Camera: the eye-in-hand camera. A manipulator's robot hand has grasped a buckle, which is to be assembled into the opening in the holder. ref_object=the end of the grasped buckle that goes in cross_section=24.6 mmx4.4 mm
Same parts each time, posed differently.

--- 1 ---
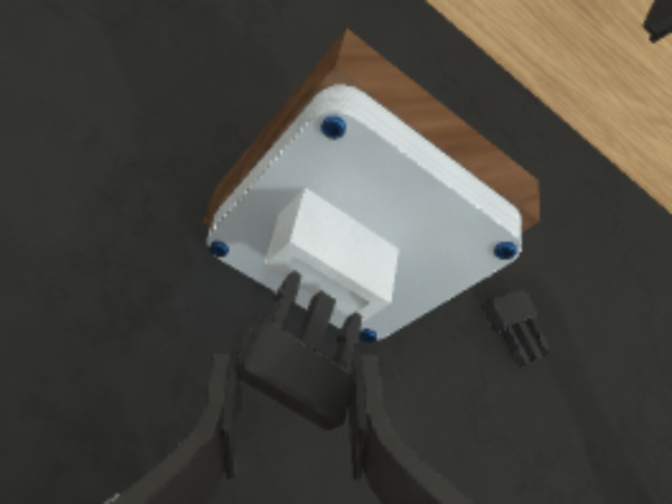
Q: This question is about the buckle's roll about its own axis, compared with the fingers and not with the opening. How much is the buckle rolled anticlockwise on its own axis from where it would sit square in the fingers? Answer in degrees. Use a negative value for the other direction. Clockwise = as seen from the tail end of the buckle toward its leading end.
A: -33
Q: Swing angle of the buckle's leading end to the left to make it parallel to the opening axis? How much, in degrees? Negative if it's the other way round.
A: 6
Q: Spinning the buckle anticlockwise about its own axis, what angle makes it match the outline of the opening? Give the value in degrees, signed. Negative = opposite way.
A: -1

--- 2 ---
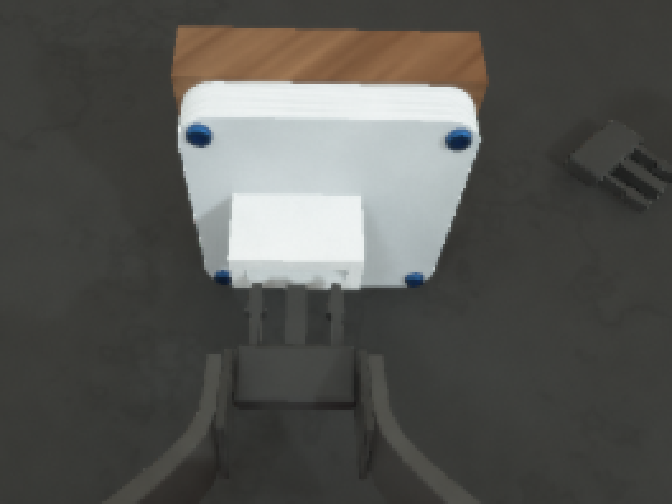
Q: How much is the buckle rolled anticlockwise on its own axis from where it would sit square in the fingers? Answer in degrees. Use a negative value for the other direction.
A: 0
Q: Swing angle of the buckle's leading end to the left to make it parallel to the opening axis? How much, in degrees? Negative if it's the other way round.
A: 0
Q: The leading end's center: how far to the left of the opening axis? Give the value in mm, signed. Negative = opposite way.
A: 0.0
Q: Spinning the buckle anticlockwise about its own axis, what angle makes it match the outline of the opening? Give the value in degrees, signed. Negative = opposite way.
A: 0

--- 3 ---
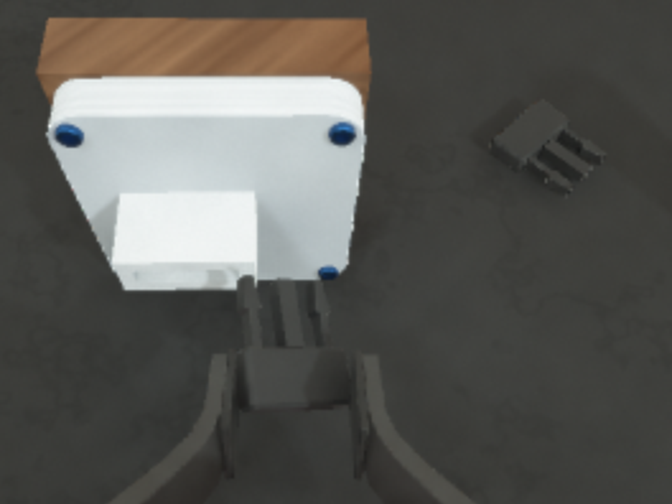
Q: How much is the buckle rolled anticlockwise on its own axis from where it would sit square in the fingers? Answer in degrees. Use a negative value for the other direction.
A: -32
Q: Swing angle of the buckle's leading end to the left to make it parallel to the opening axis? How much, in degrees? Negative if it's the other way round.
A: -8
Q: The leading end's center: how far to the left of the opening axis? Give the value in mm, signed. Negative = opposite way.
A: -22.8
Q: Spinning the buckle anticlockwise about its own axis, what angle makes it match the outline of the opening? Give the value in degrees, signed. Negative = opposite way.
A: 31

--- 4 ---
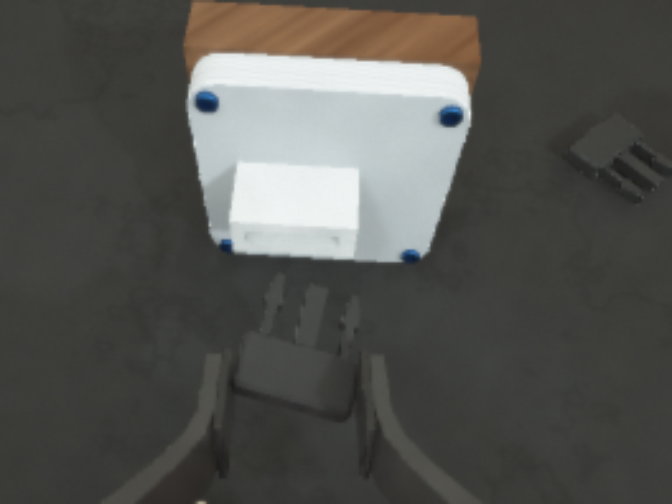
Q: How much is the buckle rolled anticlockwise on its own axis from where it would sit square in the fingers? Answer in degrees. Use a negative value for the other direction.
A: -10
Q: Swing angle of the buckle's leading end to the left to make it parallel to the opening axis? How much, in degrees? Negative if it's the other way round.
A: 9
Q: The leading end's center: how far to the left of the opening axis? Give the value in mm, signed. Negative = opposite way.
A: -7.1
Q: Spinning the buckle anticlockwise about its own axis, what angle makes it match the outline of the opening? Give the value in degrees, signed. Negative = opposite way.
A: 10

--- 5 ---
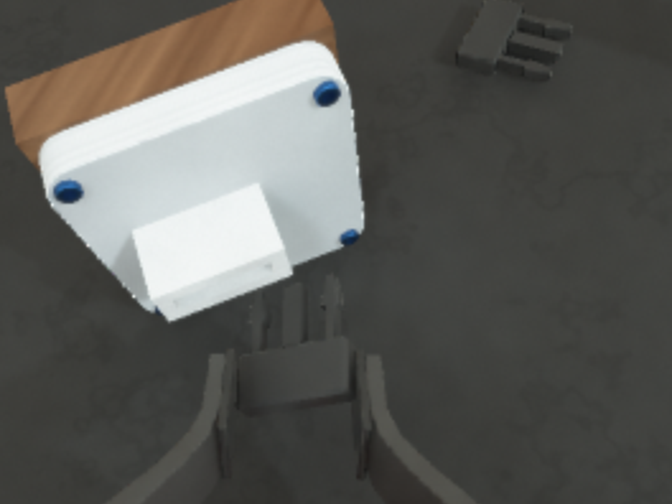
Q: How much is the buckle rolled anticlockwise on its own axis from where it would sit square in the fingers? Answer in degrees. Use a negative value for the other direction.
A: 25
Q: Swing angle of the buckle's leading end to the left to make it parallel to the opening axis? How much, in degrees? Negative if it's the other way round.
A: 19
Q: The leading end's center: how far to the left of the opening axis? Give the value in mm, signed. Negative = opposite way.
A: -16.5
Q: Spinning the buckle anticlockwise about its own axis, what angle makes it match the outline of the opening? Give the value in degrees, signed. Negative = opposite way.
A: -15
